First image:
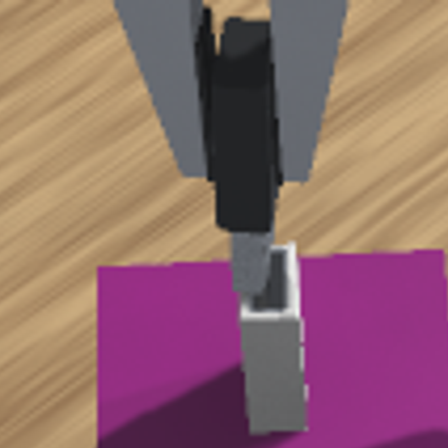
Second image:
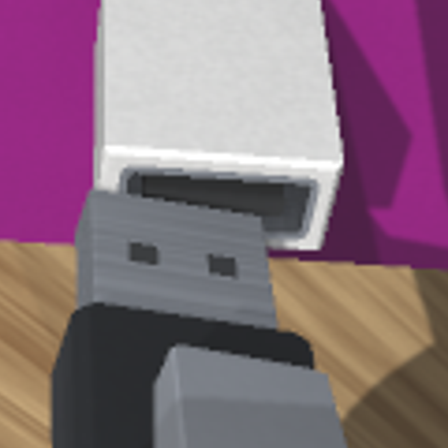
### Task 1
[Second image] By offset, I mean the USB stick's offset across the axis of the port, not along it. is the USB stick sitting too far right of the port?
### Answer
no
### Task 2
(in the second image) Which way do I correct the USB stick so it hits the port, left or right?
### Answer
right
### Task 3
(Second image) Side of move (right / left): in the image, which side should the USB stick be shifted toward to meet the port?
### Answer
Right
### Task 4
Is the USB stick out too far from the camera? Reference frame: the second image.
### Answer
Yes
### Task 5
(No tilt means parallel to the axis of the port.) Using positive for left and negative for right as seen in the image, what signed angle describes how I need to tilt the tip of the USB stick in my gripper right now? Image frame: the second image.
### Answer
-2°
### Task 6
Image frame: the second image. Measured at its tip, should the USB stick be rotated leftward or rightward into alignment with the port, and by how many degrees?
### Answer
Rightward, 2°
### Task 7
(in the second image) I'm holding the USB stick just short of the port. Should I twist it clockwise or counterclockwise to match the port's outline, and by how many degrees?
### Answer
Counterclockwise, 9 degrees.
